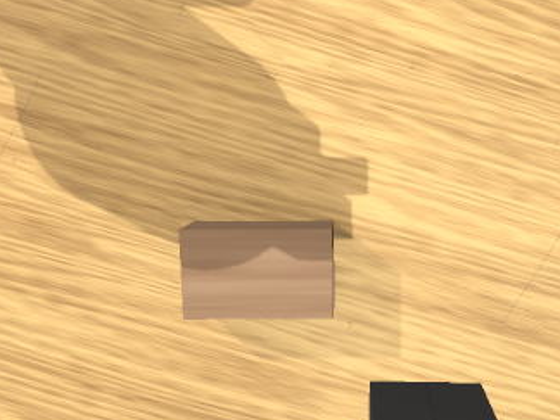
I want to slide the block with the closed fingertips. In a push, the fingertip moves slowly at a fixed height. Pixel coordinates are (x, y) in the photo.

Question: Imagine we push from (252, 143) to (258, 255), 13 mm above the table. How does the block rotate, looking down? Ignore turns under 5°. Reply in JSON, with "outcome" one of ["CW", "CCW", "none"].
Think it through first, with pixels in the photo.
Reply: In the photo, it goes mostly down.
The center of mass is at (260, 268).
The push's line passes through the center of mass.
Pushing down, through the center of mass, slides it with almost no turn.
Answer: {"outcome": "none"}
